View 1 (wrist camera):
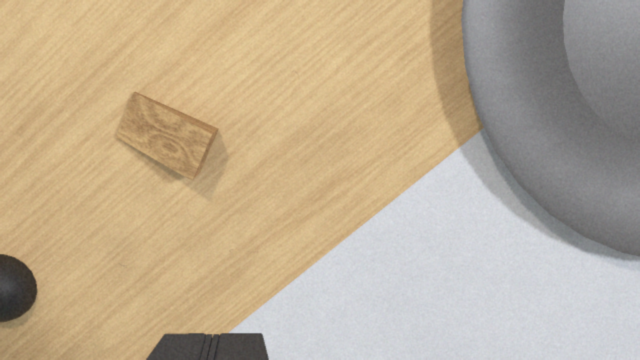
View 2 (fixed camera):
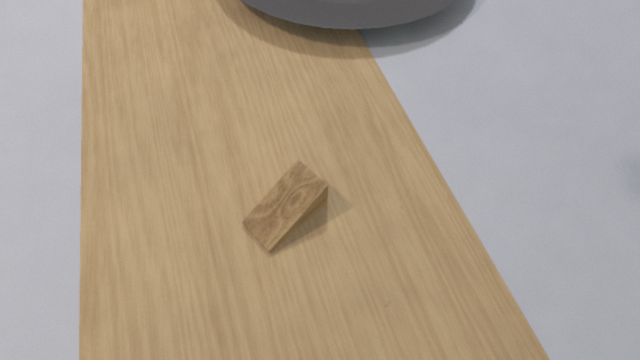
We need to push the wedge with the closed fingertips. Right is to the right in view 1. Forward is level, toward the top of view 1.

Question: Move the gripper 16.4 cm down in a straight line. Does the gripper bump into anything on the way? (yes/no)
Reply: yes
